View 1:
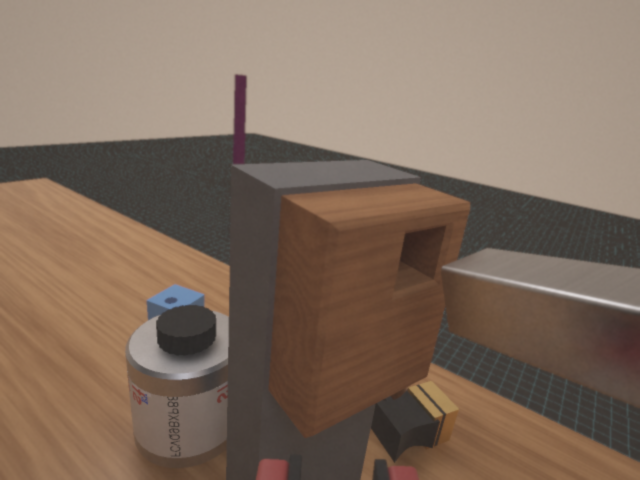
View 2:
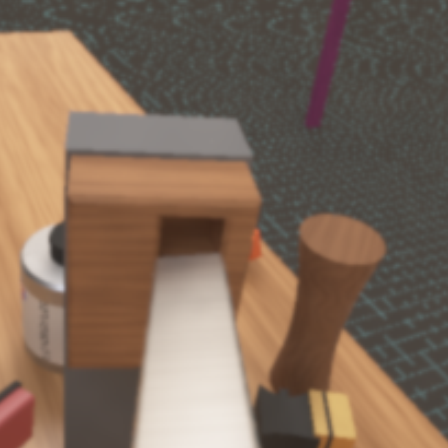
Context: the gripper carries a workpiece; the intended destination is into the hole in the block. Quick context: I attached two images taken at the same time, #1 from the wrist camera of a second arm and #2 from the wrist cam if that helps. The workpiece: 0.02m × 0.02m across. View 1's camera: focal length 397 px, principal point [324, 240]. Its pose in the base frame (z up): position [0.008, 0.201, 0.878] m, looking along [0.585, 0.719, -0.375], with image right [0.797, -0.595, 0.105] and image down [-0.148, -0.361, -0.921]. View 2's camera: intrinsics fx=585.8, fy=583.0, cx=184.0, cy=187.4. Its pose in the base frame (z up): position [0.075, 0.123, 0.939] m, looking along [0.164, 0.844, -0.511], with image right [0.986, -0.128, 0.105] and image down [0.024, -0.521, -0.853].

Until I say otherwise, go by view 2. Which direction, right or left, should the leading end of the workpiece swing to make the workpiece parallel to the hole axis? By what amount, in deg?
3 deg left
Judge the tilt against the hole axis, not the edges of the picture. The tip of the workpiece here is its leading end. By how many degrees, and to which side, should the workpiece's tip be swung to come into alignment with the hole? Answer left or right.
3 degrees, left
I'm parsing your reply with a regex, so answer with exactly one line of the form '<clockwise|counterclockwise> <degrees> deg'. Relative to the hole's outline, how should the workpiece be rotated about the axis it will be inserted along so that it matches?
clockwise 9 deg
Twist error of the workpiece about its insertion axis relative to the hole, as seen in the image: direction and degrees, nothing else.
counterclockwise 9°
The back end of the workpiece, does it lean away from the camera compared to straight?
No
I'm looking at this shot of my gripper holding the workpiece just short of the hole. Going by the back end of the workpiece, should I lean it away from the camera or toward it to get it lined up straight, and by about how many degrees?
Away from the camera, 18°
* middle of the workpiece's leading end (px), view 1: [470, 289]
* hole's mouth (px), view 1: [423, 260]
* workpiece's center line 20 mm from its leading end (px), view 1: [535, 306]
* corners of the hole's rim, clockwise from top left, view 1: [408, 235], [450, 227], [437, 281], [396, 294]
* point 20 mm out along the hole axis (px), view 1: [476, 288]
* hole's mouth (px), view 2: [191, 246]
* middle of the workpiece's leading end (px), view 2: [190, 287]
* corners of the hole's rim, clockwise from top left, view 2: [162, 219], [226, 221], [218, 271], [157, 271]
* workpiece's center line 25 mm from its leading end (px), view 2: [192, 327]
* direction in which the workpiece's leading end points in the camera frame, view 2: [0.00, -0.24, 0.97]
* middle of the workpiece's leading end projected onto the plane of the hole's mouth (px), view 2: [183, 247]
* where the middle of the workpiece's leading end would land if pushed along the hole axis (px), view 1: [418, 262]
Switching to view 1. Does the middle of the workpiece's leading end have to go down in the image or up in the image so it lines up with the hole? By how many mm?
1.4 mm up
